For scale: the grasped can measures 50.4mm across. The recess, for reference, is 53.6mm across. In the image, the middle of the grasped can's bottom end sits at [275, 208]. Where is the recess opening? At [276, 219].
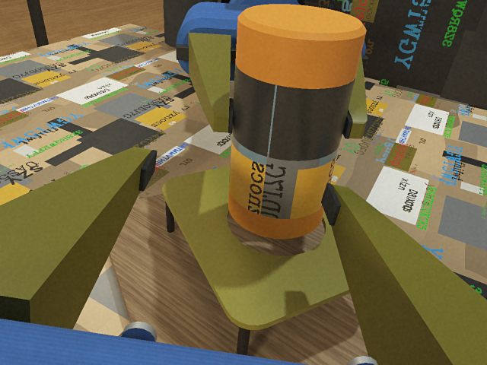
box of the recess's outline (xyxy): [227, 190, 325, 255]
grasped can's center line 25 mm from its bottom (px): [280, 169]
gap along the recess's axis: 7.4 mm
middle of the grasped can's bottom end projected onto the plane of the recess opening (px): [273, 219]
